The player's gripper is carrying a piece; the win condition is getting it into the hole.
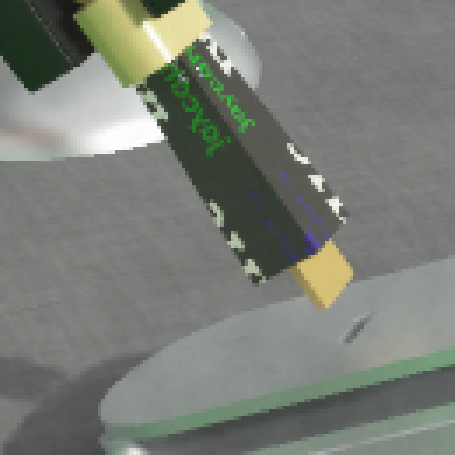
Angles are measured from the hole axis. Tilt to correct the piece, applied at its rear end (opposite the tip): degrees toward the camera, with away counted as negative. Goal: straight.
4°

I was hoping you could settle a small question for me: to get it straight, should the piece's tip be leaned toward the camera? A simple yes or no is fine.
No

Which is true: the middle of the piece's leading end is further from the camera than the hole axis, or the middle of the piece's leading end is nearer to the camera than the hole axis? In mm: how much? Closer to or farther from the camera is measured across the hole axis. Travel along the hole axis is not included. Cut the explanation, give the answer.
1 mm nearer

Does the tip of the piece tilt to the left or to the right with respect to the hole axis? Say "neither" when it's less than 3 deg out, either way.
Right

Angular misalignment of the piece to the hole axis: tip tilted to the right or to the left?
Right

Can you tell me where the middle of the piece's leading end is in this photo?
(334, 295)

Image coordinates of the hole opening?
(355, 328)

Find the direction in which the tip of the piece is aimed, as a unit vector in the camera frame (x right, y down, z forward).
[0.51, 0.76, 0.40]

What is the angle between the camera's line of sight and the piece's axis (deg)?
79

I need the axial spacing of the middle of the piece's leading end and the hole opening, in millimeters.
5

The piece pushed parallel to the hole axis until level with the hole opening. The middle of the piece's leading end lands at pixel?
(351, 333)
